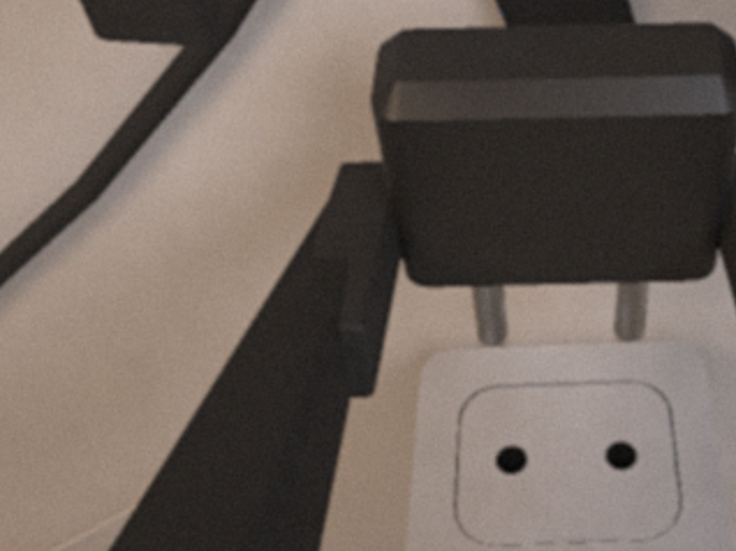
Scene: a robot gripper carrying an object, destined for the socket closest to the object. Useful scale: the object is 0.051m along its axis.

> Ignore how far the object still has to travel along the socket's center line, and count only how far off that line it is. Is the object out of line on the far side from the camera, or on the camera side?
On the camera side, 4 mm.
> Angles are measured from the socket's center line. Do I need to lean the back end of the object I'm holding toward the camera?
No.
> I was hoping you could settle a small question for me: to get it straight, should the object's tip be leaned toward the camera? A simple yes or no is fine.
Yes
